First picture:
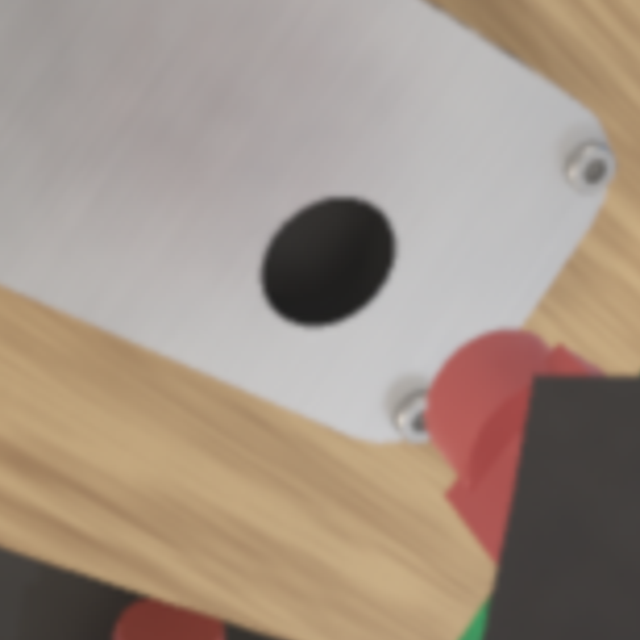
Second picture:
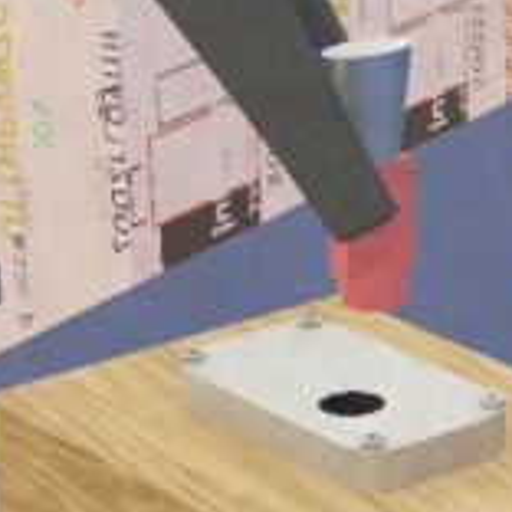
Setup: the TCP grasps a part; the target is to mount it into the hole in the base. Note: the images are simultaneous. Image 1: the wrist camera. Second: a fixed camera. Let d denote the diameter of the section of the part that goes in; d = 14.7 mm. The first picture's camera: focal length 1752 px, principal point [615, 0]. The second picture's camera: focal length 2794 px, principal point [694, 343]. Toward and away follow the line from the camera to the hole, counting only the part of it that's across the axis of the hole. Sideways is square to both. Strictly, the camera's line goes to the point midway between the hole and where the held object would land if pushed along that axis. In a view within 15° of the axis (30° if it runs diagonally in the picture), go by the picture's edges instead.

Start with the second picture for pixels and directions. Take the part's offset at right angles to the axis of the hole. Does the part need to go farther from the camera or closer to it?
Farther from the camera, by 4.1 mm.
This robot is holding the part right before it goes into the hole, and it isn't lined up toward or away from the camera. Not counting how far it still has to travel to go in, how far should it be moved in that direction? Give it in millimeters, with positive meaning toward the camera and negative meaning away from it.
-4.1 mm
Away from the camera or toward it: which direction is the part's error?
Toward the camera.
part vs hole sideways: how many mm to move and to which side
5.6 mm, left
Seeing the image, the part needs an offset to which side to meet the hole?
The left
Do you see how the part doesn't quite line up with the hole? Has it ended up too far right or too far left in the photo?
It's ended up too far right.
